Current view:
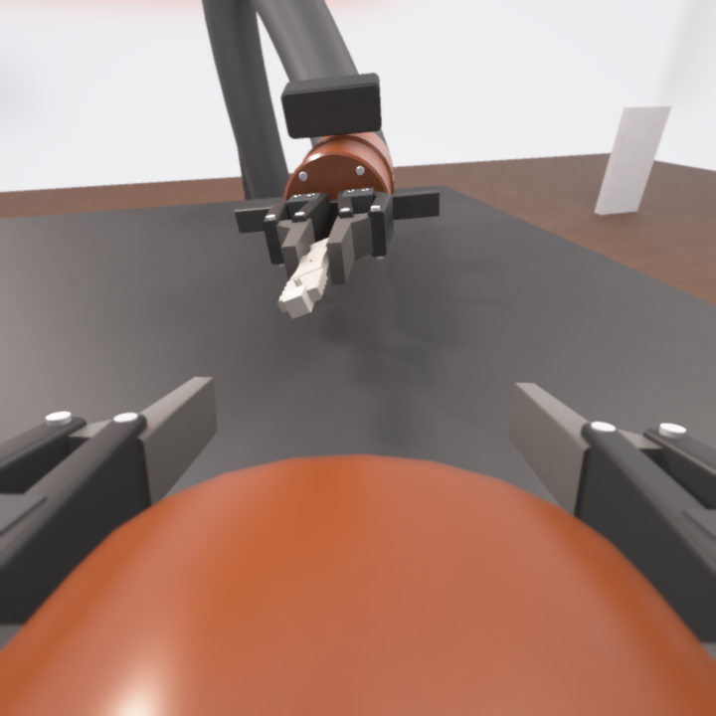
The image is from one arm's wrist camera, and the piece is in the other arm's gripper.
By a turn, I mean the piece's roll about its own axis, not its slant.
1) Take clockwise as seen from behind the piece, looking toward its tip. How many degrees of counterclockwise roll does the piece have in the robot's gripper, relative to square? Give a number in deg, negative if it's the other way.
-17

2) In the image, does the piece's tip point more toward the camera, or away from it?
toward

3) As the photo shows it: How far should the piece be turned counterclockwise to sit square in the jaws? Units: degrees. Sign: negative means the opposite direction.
-17

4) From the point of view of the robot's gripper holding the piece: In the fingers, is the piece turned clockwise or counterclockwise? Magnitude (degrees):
17° clockwise
